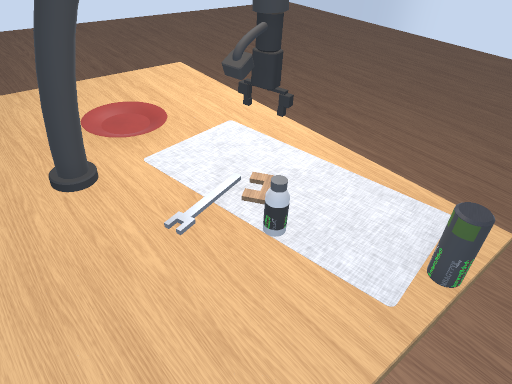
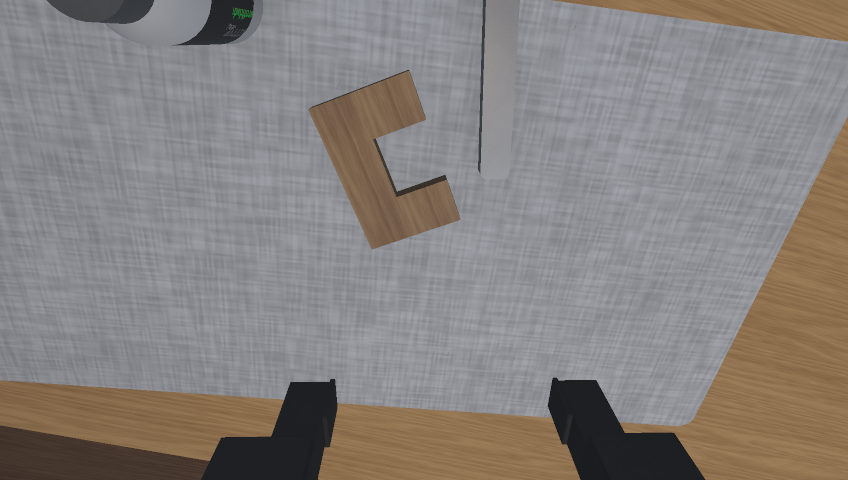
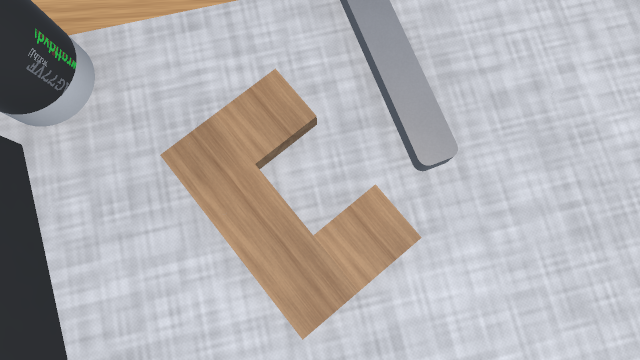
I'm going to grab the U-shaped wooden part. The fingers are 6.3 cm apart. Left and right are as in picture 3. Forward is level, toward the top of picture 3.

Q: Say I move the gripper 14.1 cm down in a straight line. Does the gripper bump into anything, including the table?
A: No
